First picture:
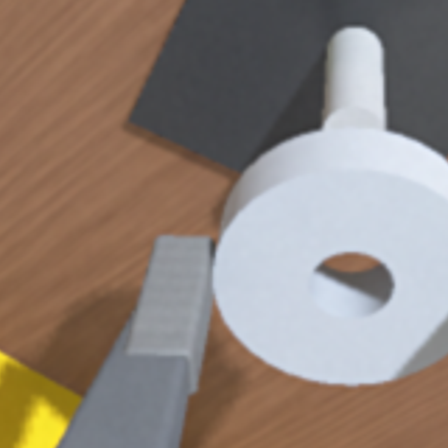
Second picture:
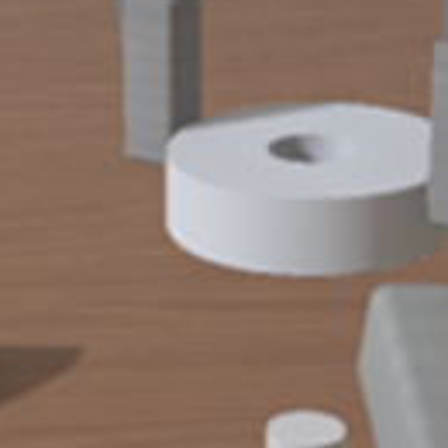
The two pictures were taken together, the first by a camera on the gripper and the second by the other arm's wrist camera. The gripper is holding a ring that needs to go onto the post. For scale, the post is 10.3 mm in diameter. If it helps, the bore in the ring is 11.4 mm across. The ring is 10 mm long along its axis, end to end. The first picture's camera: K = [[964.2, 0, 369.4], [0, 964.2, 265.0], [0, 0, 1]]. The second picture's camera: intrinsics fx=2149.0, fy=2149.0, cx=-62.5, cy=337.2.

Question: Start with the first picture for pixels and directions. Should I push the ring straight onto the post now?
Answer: Yes. It's lined up and straight, so slide it straight on.
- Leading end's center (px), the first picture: (351, 240)
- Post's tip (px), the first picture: (354, 134)
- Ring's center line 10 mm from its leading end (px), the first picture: (351, 285)
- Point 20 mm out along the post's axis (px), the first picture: (353, 203)
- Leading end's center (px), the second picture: (310, 223)
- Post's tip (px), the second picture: (306, 429)
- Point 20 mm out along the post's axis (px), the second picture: (309, 291)
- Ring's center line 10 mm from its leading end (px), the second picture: (311, 149)
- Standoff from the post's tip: 29.6 mm
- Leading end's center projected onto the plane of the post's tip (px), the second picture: (306, 430)
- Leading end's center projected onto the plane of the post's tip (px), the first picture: (352, 133)
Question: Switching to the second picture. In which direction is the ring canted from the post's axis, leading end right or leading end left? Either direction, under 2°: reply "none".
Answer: none
